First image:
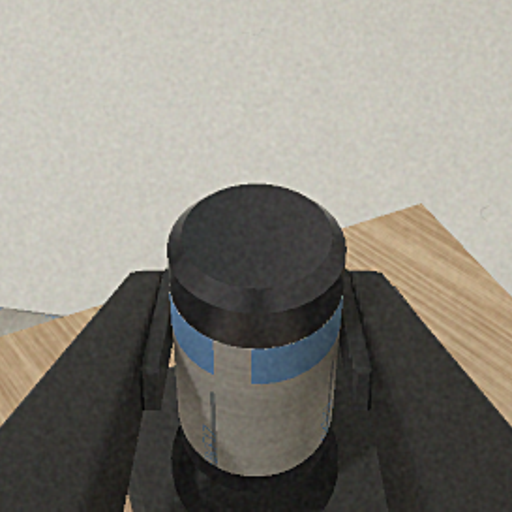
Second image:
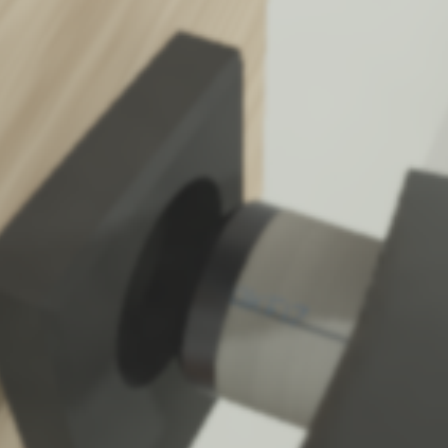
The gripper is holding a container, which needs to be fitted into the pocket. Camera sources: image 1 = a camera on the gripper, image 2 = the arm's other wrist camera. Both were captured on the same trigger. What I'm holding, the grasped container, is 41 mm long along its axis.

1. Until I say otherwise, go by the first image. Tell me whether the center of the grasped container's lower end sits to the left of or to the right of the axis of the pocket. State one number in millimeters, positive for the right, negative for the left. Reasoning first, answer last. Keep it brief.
Leading end at (255, 423), pocket at (255, 452)
Gap along the axis ≈ 4.2 mm
Pushed straight in, it lands at (255, 438)
Its miss has a component of 0.2 px to the right
Scale that way ≈ 6.12 px/mm
Offset = 0.2 / 6.12 = 0.0 mm
Final answer: 0.0

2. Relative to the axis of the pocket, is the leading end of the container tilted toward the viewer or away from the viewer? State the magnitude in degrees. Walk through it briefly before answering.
If it were straight, the container would be seen about 33° from end-on
It's seen about 34° from end-on
Its back end leans 34 - 33 = 1° away from the viewer, so its leading end points toward the viewer
Final answer: 1° toward

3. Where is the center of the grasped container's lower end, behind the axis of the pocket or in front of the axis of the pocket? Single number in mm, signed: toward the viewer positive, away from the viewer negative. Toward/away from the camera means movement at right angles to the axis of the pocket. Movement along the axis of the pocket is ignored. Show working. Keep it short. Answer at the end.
The first image: leading end at (255, 423), pocket at (255, 452)
The second image: leading end at (212, 288), pocket at (173, 283)
Let g be the gap along the axis, d the offset away from the first image's camera, and s the offset to the right in the first image
s ≈ 0.0 mm
In the first image it looks 4.1 mm out along the axis: 0.51 g + 0.86 d = 4.1
In the second image it looks 4.6 mm out along the axis: 0.94 g + 0.29 d + 0.18 s = 4.6
Solving: g = 4.2 mm, d = 2.3 mm
Final answer: -2.3

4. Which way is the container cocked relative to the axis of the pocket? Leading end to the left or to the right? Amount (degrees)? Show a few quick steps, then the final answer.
Leading end at (255, 423)
30 mm back along its center line: (256, 288)
If it were straight, that would be at (255, 291)
The difference has a component of 1.3 px to the right
At about 7.12 px/mm, that's 1.3 / 7.12 = 0.2 mm
Its back end leans asin(0.2 / 30) = 0° that way
Final answer: 0°
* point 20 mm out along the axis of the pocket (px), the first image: (254, 371)
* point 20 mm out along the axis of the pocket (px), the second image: (329, 341)
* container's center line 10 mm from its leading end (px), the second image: (289, 316)
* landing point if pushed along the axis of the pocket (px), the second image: (181, 276)

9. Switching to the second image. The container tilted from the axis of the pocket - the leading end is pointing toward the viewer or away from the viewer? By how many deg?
1° toward
